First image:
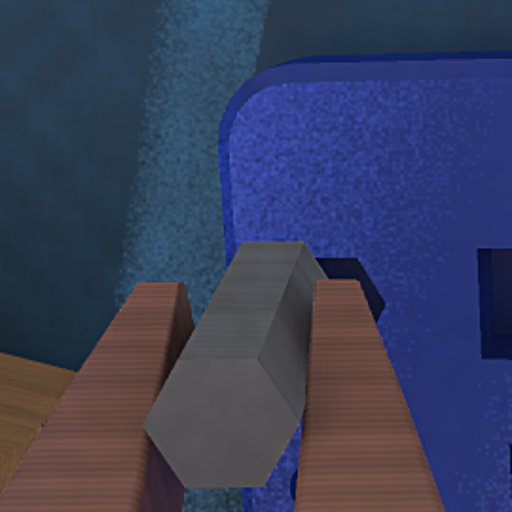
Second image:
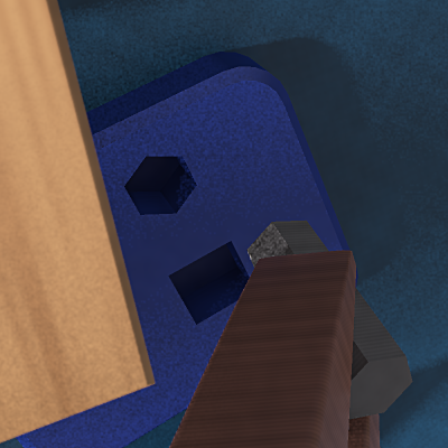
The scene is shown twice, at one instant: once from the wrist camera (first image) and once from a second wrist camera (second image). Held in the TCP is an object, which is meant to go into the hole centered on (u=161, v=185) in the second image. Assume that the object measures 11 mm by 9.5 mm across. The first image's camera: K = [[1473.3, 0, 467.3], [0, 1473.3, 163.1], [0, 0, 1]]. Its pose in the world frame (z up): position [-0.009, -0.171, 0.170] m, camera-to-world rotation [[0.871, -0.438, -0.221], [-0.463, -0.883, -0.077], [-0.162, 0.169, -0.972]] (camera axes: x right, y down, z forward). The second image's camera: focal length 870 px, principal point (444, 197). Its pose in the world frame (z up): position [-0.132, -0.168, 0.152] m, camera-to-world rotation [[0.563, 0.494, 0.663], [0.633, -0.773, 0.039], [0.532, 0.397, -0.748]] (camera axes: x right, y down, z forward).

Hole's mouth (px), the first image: (332, 304)
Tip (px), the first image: (275, 292)
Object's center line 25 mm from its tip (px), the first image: (231, 398)
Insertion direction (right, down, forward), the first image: [0.16, -0.17, 0.97]
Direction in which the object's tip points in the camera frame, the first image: [0.00, -0.22, 0.98]
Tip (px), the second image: (281, 247)
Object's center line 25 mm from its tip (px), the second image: (358, 362)
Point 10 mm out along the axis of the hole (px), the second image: (179, 210)
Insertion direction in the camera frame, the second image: [-0.53, -0.40, 0.75]
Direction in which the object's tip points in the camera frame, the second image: [-0.52, -0.54, 0.66]
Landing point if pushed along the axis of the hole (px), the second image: (215, 173)
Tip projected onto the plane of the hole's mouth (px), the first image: (352, 224)
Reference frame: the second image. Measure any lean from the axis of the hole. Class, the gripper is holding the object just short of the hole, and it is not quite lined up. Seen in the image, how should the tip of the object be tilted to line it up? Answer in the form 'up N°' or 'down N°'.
down 10°
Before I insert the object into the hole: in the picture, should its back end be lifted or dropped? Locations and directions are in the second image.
Lifted
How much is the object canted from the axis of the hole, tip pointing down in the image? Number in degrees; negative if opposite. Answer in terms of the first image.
-3
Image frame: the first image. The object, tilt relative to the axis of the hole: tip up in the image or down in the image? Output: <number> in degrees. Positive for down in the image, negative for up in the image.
-3
